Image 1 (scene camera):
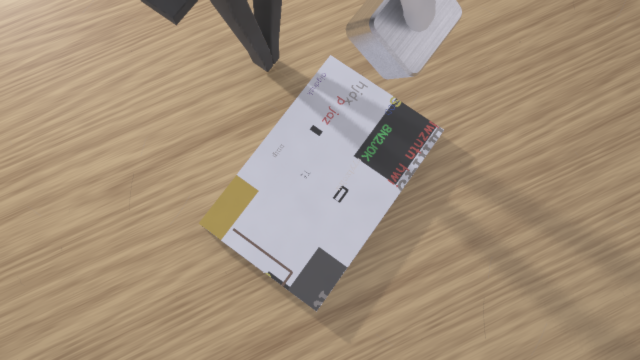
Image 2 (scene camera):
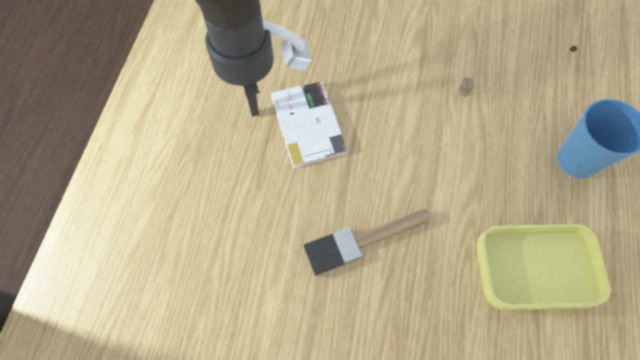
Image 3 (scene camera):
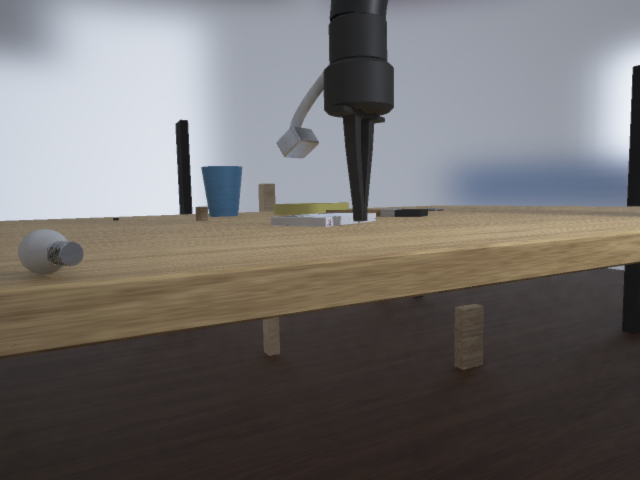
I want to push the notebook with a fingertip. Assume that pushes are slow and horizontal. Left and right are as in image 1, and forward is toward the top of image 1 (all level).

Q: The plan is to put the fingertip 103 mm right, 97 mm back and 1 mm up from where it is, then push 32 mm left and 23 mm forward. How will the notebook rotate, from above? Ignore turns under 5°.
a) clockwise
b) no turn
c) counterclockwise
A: c
